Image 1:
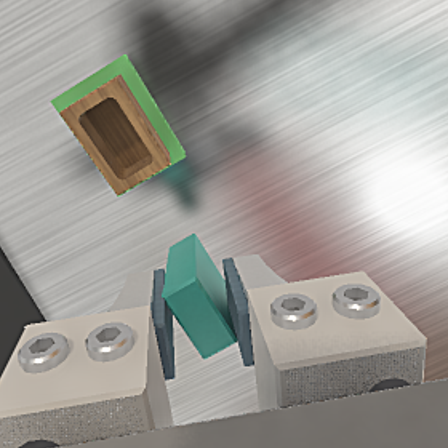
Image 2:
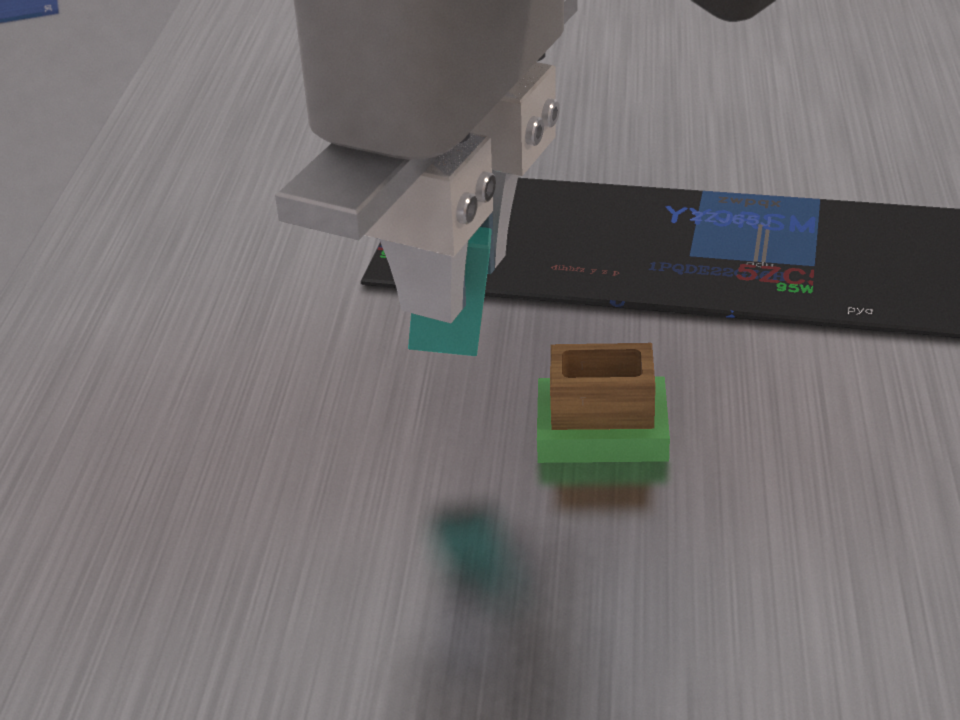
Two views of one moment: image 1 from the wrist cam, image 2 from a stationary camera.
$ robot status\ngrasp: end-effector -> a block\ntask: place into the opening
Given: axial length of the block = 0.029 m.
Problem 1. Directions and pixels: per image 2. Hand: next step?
Swing the block's back end 9° left, pivoting on its leading end. Shift the block 34.4 mm right and 1.2 mm to the near side. Then guide it straight in.

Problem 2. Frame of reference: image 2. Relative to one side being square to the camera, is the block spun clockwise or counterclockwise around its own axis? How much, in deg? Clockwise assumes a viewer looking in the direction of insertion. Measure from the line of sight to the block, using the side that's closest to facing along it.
0°

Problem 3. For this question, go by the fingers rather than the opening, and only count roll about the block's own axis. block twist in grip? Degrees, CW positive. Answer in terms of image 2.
-23°

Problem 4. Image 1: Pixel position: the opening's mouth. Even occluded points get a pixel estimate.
[116, 140]

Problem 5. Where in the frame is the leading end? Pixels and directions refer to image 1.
[197, 264]

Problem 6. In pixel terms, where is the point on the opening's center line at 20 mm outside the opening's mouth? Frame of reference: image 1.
[107, 161]

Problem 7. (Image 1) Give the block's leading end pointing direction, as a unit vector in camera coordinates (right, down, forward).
[-0.04, -0.25, 0.97]

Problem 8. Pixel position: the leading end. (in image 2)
[443, 344]

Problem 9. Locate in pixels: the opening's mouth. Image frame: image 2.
[601, 363]

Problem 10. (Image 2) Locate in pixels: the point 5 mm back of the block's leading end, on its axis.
[445, 326]

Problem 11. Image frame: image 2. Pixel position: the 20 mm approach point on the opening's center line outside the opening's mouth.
[601, 289]

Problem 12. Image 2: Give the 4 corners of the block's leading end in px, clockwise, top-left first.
[412, 331], [476, 338], [474, 356], [409, 350]

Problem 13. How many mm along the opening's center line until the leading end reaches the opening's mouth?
6.5 mm

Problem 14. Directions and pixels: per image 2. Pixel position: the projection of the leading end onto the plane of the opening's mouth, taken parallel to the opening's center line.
[445, 367]

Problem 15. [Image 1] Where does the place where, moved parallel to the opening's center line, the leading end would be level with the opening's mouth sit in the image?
[195, 253]
